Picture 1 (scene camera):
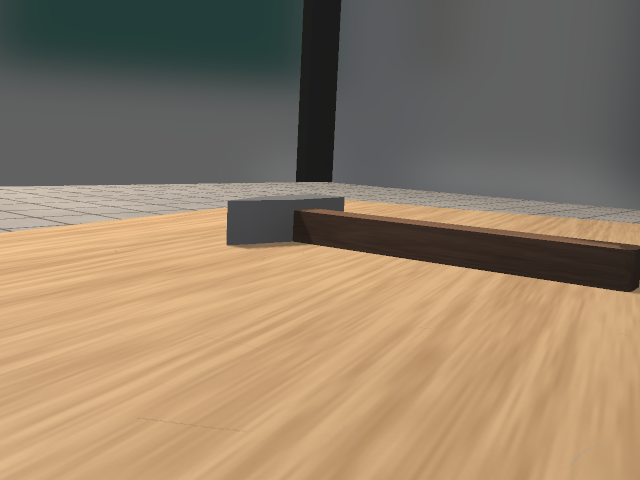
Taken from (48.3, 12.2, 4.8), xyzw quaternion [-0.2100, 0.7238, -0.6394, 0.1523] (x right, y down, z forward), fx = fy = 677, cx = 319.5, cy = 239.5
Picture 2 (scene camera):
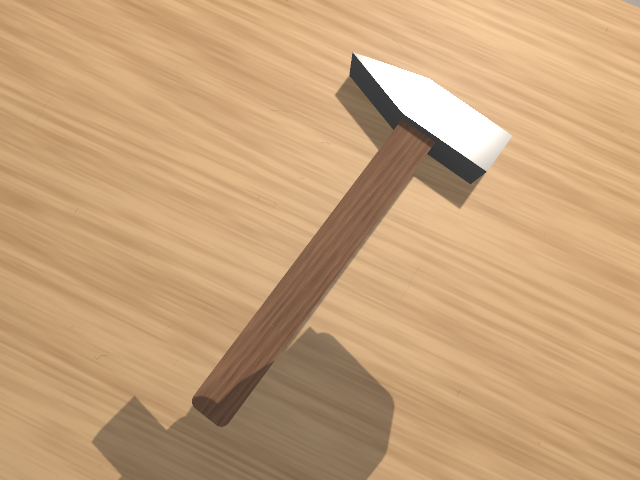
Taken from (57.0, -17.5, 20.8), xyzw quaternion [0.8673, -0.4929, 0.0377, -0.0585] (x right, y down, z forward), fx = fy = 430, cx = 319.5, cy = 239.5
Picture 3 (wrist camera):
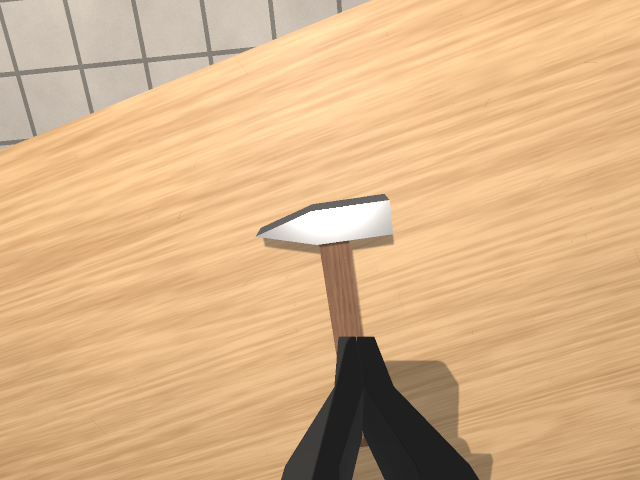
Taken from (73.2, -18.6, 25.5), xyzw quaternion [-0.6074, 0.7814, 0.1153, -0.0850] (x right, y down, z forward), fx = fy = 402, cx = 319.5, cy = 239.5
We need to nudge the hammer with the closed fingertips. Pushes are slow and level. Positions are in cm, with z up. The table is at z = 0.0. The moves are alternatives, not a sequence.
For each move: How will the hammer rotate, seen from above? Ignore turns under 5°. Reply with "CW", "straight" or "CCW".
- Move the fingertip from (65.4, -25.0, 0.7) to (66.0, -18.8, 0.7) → straight
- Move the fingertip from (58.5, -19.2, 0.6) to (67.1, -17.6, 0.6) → CW
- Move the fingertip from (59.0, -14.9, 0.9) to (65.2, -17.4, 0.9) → CCW
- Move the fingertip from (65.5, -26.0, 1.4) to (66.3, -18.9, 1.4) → straight
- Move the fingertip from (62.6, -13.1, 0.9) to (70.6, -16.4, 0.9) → CW
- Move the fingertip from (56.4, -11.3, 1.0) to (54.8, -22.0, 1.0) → CCW
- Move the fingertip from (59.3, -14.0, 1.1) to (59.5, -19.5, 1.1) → CCW
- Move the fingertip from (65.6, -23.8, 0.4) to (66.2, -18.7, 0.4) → straight
